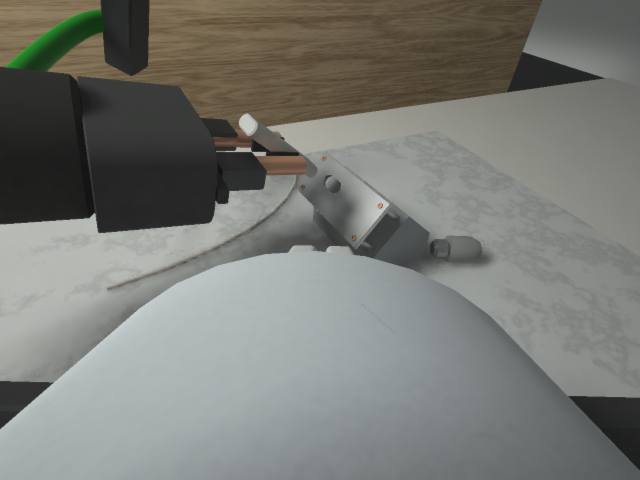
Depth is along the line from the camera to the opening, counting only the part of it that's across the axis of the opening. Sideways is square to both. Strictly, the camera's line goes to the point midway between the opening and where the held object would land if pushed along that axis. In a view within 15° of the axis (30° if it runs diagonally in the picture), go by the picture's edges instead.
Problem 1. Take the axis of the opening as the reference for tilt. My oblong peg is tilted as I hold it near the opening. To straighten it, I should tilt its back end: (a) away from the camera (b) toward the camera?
a
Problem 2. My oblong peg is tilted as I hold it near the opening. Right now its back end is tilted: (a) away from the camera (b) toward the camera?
b
